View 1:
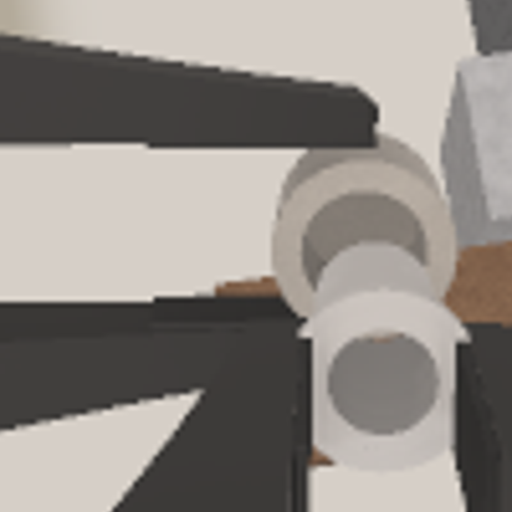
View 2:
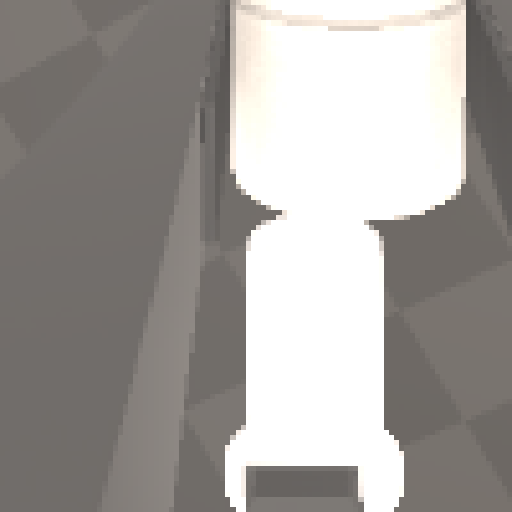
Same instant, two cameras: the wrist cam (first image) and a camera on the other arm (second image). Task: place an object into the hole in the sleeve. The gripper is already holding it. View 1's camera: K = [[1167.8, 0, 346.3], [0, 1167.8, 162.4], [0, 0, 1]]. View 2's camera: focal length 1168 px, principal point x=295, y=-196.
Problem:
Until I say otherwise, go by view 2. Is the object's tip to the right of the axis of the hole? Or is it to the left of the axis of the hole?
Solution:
left
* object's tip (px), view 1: x=374, y=299
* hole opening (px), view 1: x=364, y=252
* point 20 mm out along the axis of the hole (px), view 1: x=369, y=299
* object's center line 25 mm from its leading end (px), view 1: x=382, y=371
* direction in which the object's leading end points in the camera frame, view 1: [-0.01, -0.21, 0.98]
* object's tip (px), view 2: x=315, y=243
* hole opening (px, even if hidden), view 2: x=348, y=173
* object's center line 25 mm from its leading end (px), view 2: x=314, y=449
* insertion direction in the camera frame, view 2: [0.00, -1.00, -0.09]
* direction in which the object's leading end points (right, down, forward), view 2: [0.00, -1.00, -0.08]
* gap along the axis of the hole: 8.8 mm
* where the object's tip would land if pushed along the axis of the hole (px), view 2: x=315, y=169
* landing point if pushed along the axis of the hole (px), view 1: x=372, y=278
